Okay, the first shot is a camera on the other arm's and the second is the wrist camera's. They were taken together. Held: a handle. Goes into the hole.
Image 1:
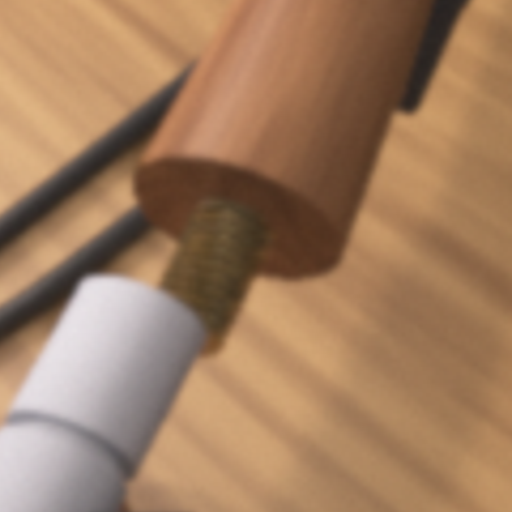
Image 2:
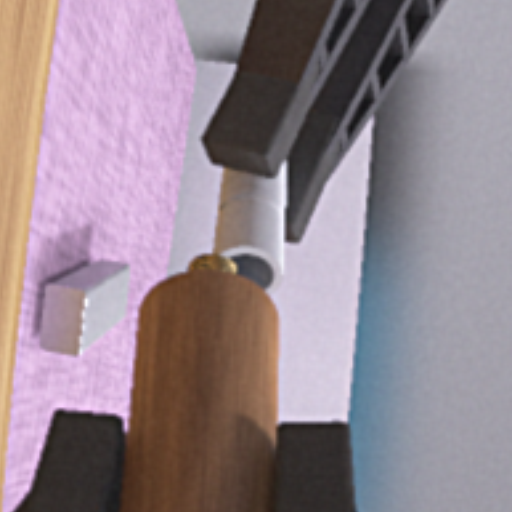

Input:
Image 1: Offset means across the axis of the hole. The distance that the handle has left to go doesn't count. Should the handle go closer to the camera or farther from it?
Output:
Closer
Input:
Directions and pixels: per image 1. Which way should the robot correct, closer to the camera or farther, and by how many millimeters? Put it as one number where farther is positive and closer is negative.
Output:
-4.3 mm
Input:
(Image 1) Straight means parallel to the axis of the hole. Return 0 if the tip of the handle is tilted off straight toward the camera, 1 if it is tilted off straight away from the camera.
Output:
1
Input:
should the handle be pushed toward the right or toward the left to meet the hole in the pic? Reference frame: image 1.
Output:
toward the left
